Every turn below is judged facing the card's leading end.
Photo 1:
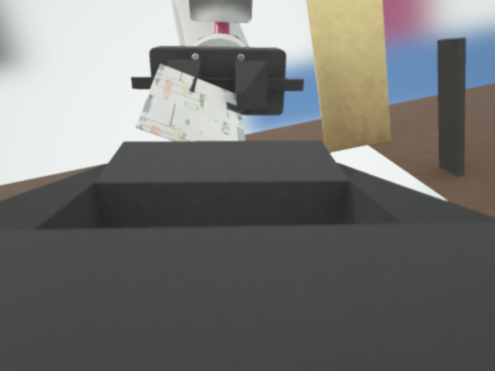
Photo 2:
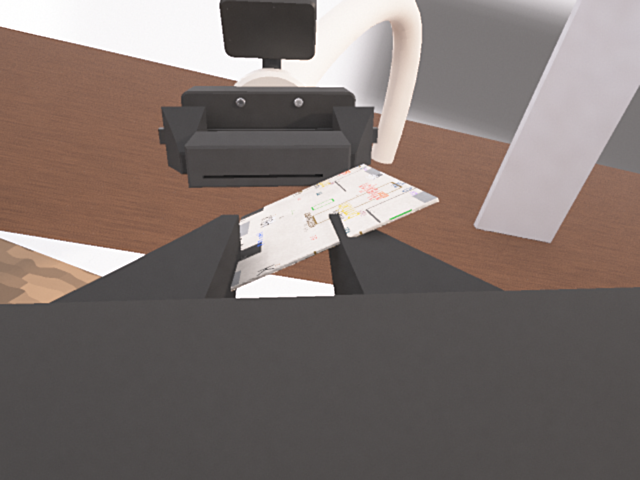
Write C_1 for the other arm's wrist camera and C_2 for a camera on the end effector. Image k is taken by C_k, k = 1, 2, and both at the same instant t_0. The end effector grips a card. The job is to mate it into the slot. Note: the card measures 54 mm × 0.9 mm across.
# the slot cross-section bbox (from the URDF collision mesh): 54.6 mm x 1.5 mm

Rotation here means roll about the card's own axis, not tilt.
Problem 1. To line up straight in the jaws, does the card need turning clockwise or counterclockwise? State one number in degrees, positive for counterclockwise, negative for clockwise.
23
